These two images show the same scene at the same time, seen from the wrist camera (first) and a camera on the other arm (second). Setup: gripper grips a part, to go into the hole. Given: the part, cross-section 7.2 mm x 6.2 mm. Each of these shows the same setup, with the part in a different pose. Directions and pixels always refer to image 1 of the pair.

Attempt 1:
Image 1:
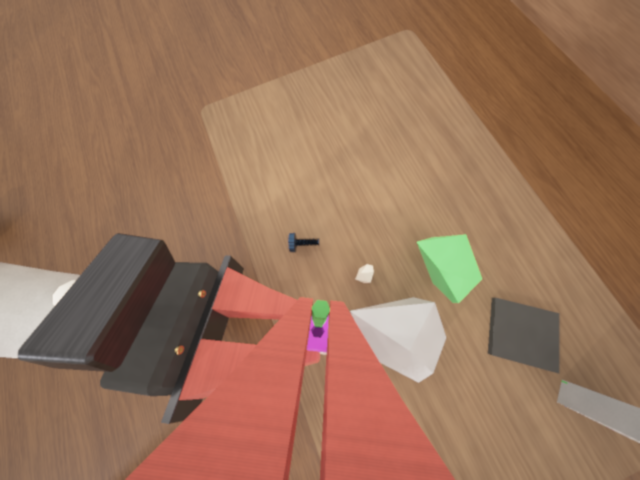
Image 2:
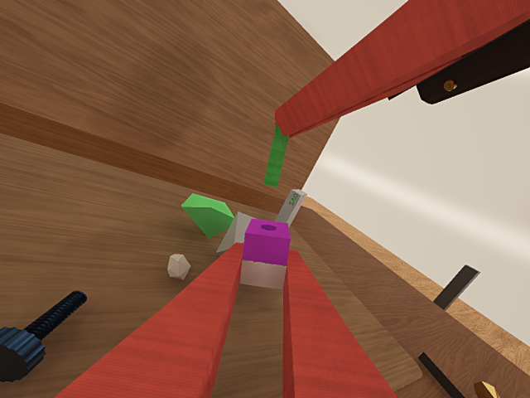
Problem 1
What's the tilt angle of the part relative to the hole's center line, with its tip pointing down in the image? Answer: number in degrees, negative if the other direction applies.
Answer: -6
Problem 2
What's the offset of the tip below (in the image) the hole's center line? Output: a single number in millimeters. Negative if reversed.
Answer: -1.6
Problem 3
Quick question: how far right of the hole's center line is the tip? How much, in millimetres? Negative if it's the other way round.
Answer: 0.3

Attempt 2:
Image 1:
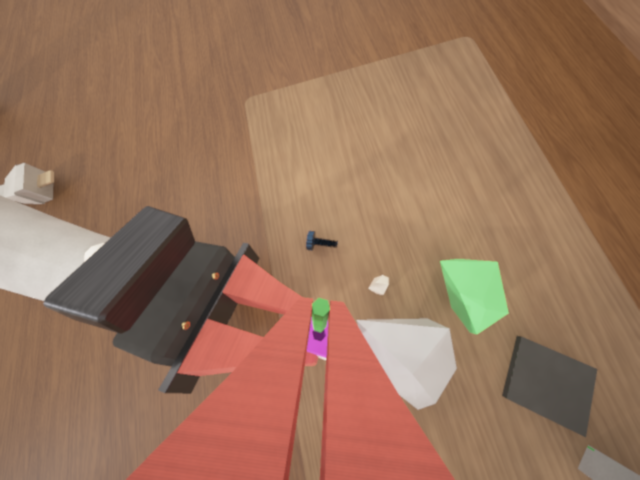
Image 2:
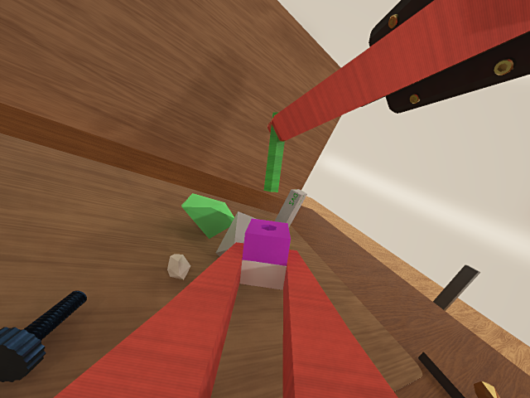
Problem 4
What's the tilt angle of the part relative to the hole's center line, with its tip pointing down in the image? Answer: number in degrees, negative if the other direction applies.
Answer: 0
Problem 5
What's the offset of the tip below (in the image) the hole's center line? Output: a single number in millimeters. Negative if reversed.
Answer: -1.3
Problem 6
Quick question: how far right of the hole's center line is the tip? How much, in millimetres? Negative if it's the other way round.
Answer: -0.3

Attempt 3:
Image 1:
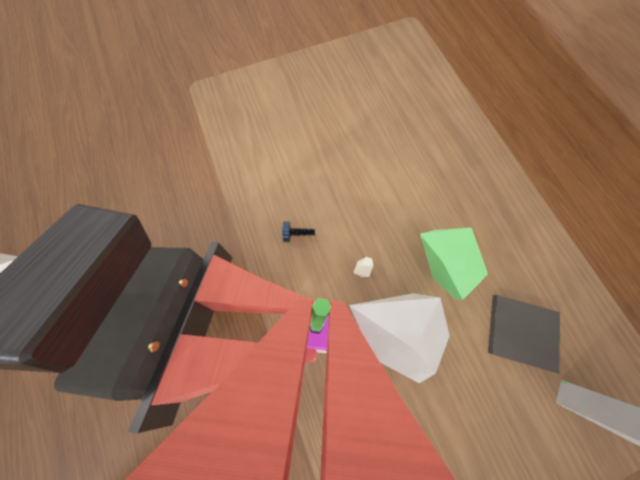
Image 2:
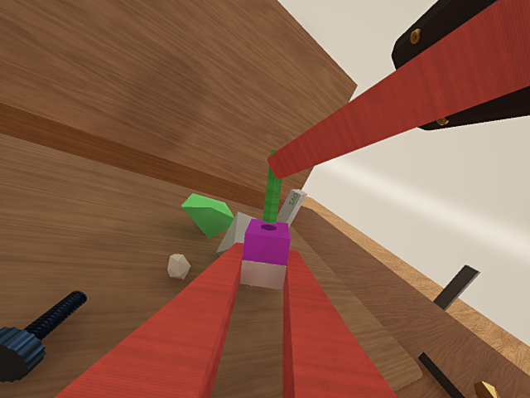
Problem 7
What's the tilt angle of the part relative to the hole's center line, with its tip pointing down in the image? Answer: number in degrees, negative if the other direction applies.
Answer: 0
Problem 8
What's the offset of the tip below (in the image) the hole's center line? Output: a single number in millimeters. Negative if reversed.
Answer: -0.1
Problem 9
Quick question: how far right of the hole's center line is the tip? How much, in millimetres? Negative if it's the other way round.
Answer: 0.0

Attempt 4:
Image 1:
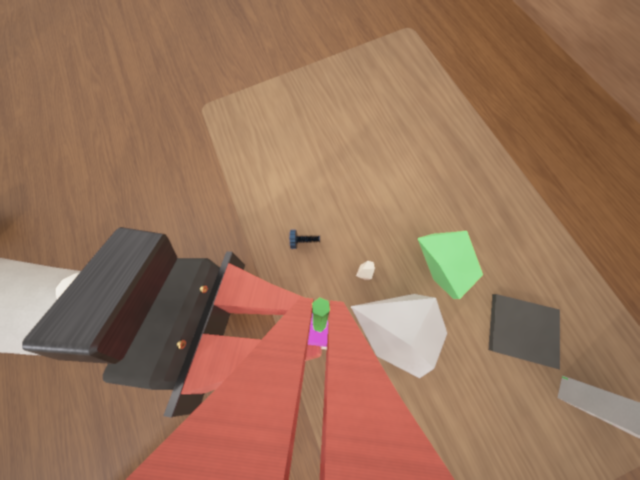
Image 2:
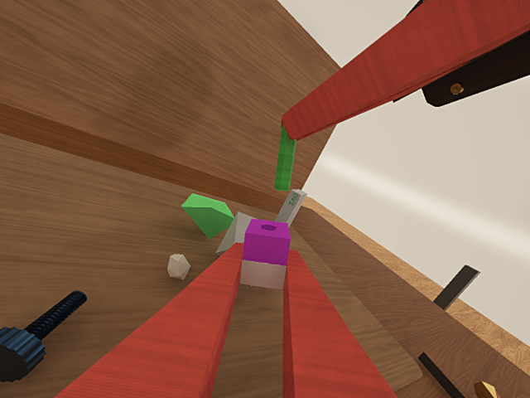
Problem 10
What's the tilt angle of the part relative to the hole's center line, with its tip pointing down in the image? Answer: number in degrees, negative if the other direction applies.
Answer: 0
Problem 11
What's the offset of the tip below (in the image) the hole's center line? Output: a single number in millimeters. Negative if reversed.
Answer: 3.6
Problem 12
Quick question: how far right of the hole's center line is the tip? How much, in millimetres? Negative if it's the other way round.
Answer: -0.4

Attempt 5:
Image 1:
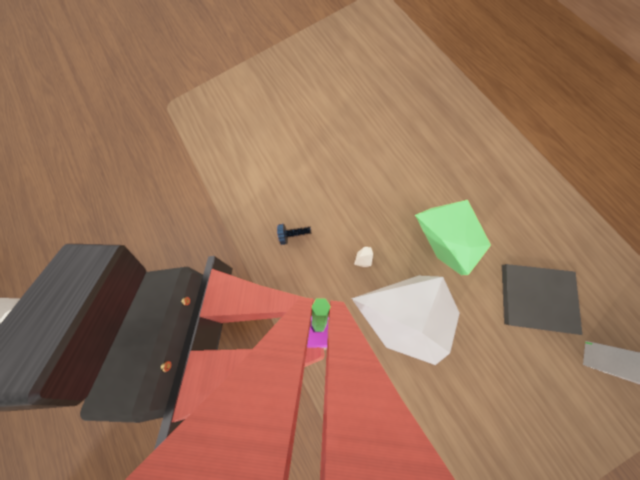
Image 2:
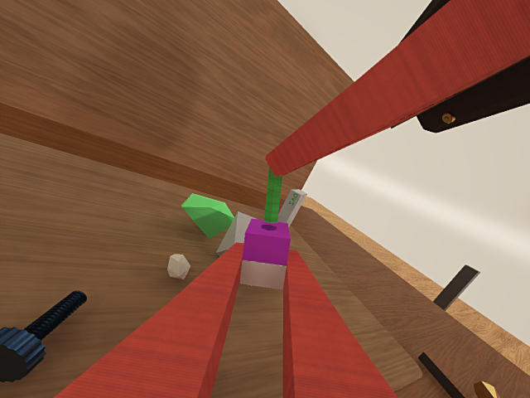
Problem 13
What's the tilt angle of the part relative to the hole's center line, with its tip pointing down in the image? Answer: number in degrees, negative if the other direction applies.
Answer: 2
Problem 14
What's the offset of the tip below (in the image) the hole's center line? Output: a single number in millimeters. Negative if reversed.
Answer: 0.6
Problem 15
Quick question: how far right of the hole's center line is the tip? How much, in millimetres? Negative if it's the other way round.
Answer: 1.1
